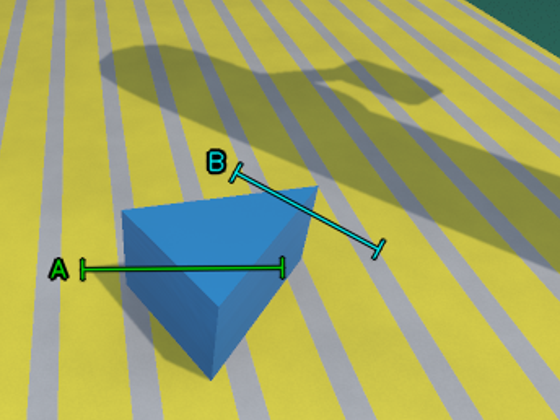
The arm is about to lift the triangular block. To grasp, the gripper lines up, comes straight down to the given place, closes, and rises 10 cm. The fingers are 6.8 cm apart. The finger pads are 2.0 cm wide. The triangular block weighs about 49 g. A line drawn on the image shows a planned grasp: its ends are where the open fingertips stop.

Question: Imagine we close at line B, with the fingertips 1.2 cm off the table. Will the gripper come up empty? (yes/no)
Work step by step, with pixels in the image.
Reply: Open fingertips: [235, 172] and [378, 249]
Way in: clear.
Between the pads: nothing. They close 0.3 cm to the side of it.
Answer: yes
